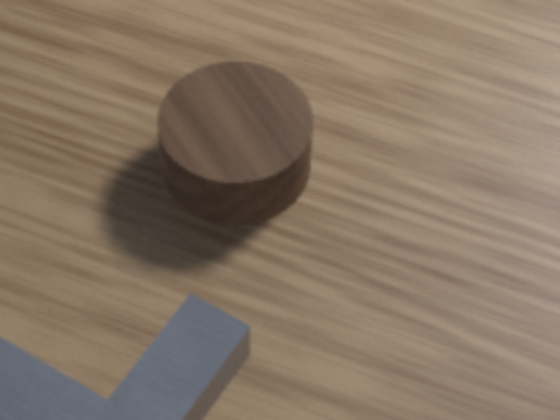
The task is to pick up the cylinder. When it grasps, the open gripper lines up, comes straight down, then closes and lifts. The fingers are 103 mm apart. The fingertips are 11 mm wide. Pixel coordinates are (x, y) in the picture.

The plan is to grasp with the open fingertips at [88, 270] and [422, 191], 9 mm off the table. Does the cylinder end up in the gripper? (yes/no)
no
